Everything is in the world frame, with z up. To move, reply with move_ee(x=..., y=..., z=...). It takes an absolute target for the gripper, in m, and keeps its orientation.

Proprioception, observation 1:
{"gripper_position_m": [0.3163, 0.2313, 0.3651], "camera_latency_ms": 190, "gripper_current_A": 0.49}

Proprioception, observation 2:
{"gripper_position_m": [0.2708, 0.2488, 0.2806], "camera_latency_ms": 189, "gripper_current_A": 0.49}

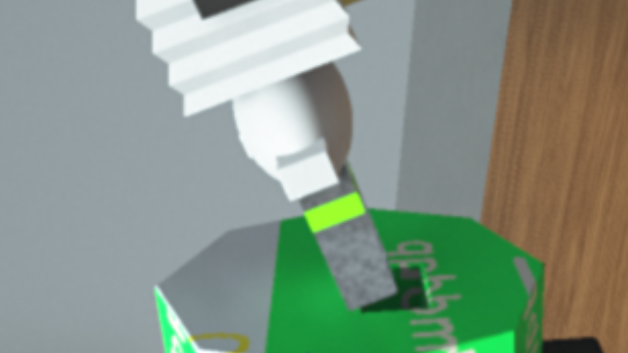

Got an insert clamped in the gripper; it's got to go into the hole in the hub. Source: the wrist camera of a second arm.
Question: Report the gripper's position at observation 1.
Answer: [0.3163, 0.2313, 0.3651]
